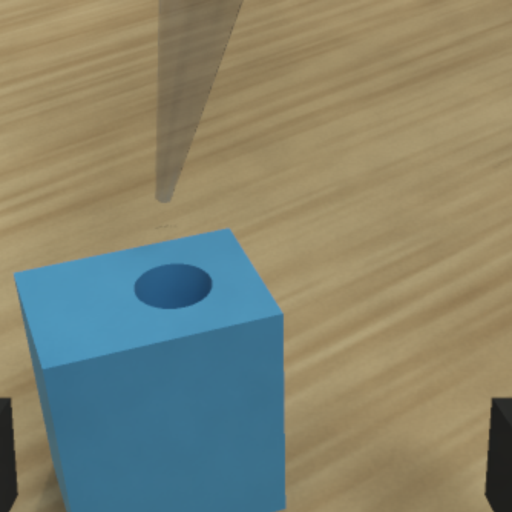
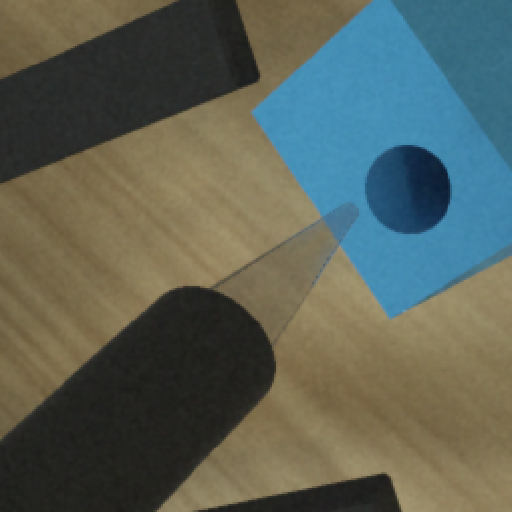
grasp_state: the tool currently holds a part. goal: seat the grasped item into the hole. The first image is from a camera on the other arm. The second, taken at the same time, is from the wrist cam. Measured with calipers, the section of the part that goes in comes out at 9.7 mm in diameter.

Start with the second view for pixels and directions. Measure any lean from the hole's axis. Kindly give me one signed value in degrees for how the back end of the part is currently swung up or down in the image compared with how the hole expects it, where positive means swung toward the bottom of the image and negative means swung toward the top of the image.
+13.8°
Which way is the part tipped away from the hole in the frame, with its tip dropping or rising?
rising
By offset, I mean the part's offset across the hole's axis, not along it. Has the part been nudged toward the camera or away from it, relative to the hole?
Toward it
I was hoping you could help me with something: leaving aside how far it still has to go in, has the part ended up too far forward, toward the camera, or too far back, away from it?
forward
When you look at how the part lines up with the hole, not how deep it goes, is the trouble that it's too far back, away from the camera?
No
